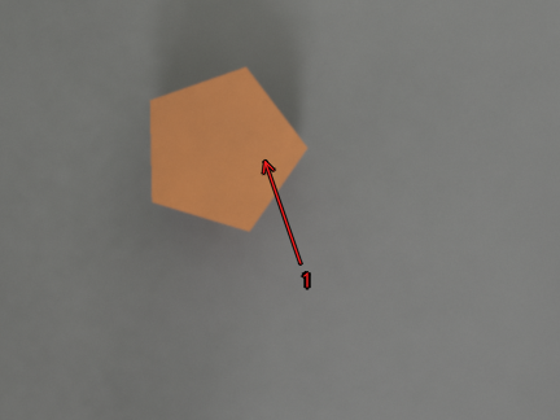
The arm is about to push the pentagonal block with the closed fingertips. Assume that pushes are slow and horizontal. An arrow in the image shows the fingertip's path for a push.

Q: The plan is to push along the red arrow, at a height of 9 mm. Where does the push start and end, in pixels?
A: From (300, 263) to (265, 161)

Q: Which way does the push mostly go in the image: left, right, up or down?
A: up

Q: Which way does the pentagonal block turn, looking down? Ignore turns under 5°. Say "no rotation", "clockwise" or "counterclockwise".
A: counterclockwise
